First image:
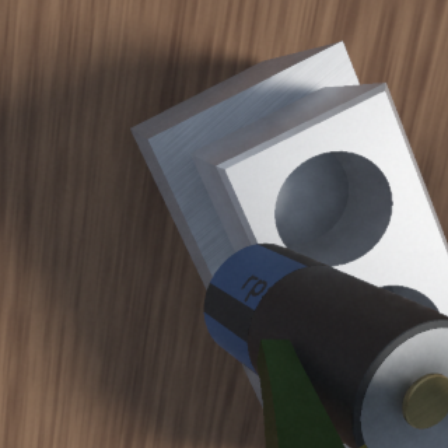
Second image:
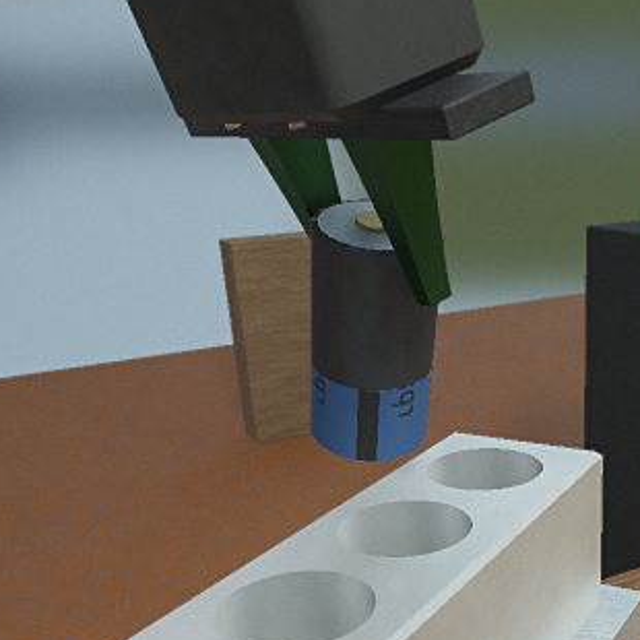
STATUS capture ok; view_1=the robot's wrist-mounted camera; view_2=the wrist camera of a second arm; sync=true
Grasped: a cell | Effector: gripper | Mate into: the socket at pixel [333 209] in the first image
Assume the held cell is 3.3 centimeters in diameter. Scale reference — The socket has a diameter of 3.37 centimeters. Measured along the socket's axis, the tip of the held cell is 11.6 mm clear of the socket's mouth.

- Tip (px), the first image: (256, 299)
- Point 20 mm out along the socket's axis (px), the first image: (361, 222)
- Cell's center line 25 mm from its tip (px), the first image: (311, 332)
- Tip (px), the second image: (369, 428)
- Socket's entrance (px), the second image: (484, 468)
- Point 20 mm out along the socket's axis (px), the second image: (482, 401)
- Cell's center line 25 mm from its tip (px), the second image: (372, 352)
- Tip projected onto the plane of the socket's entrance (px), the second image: (372, 465)
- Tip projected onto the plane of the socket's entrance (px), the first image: (246, 288)
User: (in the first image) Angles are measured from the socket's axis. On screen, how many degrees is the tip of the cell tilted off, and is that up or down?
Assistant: 2°, up
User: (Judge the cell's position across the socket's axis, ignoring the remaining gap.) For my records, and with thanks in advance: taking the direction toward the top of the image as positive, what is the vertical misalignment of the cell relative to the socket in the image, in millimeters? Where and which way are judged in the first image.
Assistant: -24 mm
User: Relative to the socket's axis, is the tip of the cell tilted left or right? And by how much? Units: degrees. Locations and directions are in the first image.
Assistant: 18° left
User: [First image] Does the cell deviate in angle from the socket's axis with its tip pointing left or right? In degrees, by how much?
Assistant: 18° left
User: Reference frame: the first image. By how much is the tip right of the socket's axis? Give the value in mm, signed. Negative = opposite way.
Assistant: -23
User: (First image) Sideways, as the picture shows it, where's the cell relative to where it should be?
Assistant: Too far left
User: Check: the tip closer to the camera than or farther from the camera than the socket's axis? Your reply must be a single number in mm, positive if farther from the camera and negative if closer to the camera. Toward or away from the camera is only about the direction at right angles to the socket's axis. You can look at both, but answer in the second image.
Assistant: 7
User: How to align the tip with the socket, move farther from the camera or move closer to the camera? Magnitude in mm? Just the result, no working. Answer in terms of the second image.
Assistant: 7 mm closer
